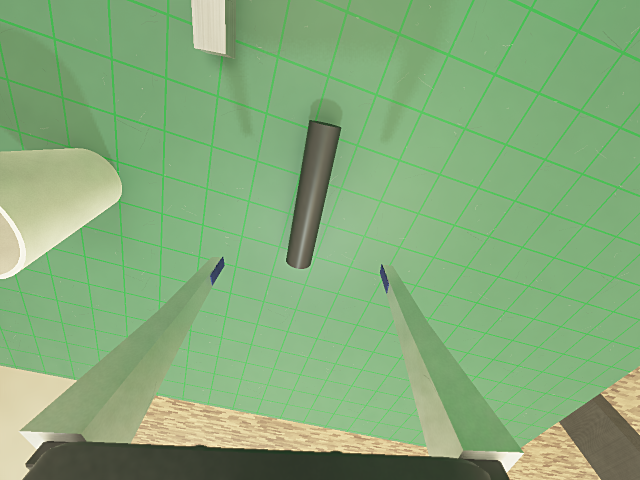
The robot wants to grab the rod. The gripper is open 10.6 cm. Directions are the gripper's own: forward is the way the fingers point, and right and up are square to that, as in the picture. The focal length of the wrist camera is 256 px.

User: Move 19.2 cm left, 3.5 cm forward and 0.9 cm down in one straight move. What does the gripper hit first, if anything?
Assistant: The cup

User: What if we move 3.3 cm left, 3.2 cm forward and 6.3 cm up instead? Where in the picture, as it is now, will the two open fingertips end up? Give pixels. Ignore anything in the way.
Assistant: (178, 154) and (337, 161)

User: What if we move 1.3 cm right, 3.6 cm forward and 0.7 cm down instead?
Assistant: (256, 244) and (386, 250)

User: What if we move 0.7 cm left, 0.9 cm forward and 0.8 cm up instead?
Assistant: (216, 243) and (369, 250)
